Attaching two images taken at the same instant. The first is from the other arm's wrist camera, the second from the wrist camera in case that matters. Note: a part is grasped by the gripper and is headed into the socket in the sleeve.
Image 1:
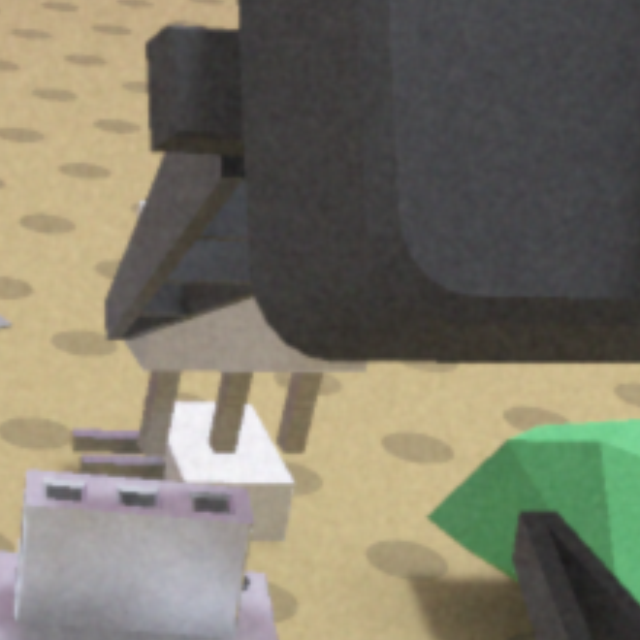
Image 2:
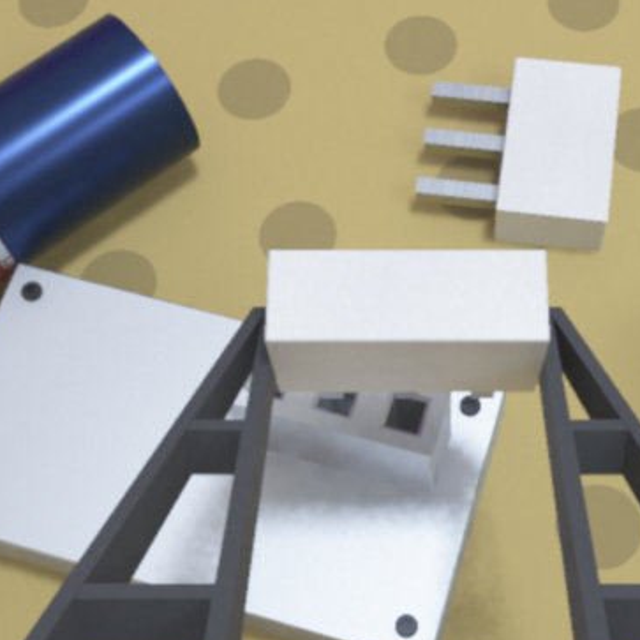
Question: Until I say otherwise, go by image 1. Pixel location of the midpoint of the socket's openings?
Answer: (138, 496)

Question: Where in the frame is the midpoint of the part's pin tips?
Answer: (221, 448)

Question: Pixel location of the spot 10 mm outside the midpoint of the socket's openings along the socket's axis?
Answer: (145, 440)

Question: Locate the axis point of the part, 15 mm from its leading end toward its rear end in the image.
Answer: (239, 364)

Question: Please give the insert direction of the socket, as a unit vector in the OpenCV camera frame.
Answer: [-0.10, 0.88, 0.47]

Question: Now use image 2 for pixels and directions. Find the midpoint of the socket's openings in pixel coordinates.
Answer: (337, 394)

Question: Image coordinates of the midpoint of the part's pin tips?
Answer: (407, 387)

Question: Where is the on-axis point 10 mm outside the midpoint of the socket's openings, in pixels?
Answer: (332, 371)

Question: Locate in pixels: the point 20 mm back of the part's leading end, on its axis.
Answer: (407, 344)

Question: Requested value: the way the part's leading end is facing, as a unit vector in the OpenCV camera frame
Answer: [0.00, 0.37, 0.93]

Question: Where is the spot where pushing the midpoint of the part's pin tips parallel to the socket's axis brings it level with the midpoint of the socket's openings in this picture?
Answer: (409, 408)

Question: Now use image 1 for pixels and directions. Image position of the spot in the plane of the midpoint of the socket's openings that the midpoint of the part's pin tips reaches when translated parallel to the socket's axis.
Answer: (213, 500)

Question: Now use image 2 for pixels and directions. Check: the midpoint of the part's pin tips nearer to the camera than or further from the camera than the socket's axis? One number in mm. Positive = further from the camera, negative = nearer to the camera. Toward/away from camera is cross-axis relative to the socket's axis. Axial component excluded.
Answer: -4.5

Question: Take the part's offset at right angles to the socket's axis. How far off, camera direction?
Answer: 4.5 mm too close to the camera.

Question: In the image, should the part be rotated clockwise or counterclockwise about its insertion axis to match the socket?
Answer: clockwise

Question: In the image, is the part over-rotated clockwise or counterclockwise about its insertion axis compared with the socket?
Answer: counterclockwise

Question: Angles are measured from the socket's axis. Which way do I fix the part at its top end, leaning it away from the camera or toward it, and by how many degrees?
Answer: Away from the camera, 3.5°

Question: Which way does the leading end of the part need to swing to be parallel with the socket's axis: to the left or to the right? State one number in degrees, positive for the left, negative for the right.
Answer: -1.3

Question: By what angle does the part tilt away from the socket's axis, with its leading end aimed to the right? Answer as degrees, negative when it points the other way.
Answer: -1.3
